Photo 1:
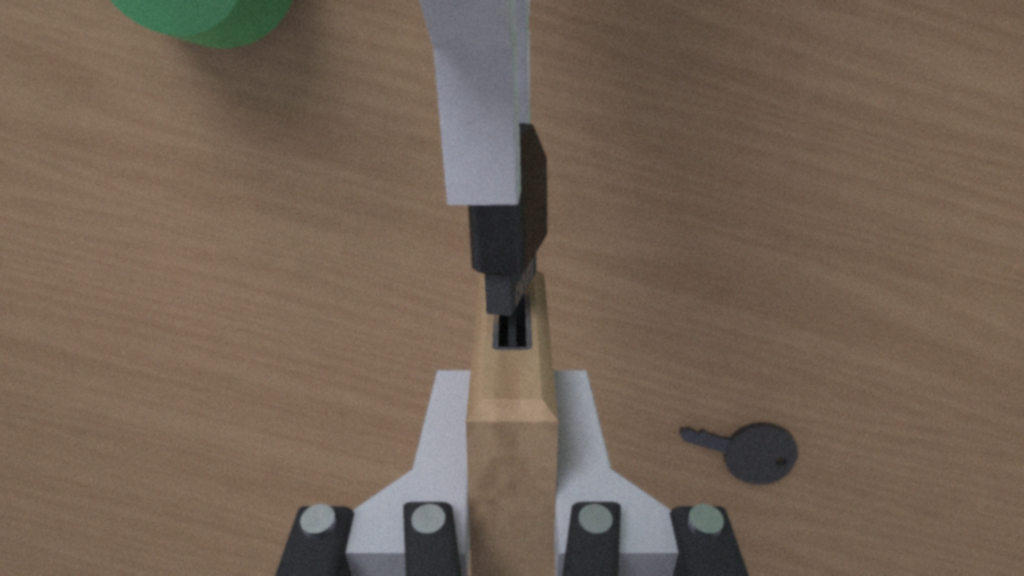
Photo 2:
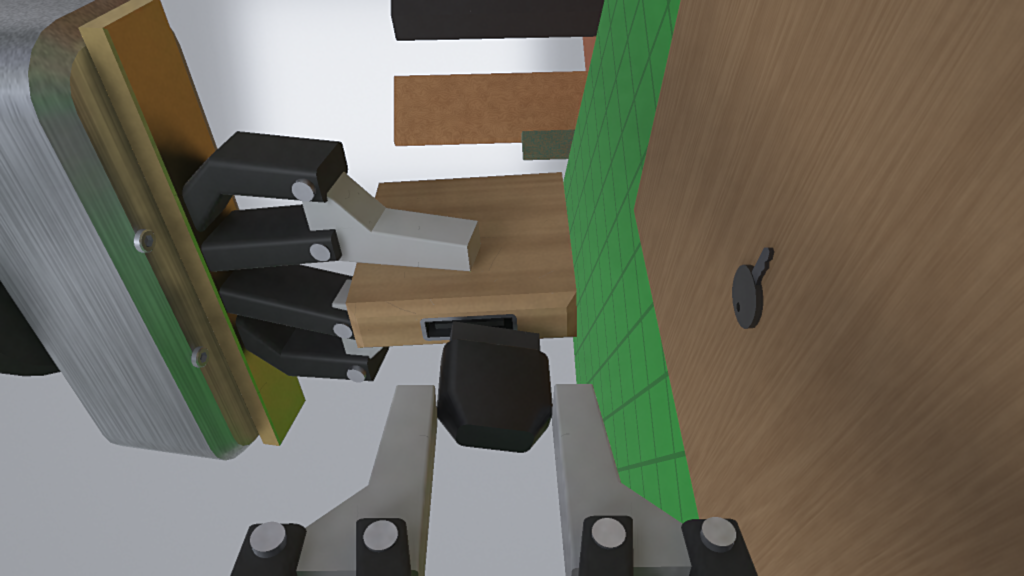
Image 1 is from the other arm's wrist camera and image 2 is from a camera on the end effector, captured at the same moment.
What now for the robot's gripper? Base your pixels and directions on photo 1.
Turn the held object 15° anticlockwise, as seen from its back end. Move the held object 5 mm nearer to the camera. Then guide it straight in.
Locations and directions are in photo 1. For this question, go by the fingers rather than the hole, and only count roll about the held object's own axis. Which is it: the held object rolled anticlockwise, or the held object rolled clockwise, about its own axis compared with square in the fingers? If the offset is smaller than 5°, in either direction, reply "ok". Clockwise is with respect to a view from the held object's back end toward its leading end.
Clockwise
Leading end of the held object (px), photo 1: (513, 292)
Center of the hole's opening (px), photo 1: (512, 319)
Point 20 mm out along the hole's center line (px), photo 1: (512, 205)
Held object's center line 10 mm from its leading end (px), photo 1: (511, 238)
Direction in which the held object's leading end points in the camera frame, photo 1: [0.03, 0.90, 0.43]
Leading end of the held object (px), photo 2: (494, 334)
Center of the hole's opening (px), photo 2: (469, 327)
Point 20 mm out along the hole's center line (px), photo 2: (464, 400)
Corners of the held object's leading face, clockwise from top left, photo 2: (453, 320), (539, 332), (534, 347), (449, 336)
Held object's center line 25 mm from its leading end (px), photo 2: (494, 427)
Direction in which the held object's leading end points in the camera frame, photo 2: [-0.02, -0.60, 0.80]
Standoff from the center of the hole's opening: 2 mm
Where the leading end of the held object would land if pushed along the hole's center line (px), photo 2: (494, 326)
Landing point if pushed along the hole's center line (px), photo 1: (513, 304)
